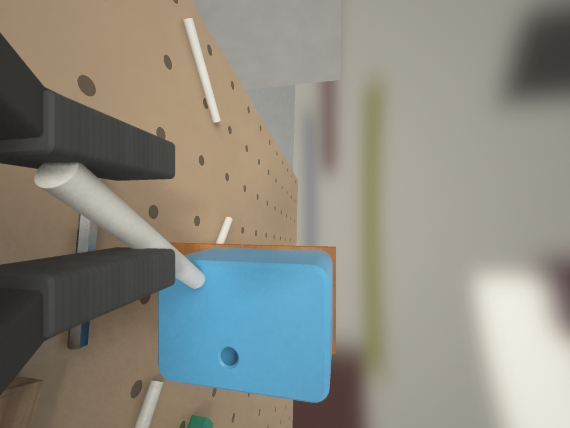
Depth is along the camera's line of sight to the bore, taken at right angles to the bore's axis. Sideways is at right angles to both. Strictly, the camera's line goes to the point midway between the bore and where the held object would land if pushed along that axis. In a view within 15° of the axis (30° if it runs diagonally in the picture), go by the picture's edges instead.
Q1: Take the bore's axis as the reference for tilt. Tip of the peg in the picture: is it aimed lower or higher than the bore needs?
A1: lower
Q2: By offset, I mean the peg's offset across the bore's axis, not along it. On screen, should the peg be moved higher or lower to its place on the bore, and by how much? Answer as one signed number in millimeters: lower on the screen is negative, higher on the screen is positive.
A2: -33.3 mm
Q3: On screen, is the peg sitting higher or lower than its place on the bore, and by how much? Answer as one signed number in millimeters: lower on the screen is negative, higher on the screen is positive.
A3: +33.3 mm
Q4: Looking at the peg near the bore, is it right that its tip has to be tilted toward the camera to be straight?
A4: Yes
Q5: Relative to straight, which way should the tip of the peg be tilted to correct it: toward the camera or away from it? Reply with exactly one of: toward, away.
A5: toward
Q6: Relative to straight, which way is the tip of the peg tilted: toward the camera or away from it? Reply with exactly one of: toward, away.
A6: away
